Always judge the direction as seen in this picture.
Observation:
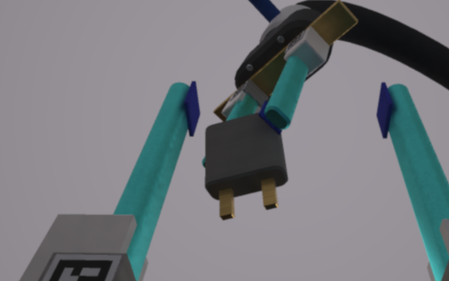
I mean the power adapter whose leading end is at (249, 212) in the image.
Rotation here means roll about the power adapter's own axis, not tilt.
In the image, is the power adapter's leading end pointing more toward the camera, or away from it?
toward

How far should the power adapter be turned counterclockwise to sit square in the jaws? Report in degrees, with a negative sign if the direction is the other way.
+31
